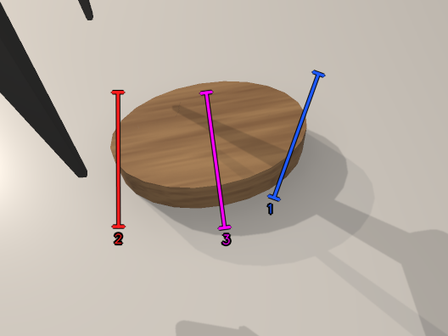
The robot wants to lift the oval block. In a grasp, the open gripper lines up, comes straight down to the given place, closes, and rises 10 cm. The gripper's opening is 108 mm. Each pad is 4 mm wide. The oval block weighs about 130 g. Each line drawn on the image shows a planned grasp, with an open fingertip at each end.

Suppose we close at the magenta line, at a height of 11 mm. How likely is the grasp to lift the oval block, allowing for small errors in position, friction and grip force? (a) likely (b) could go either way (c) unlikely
a
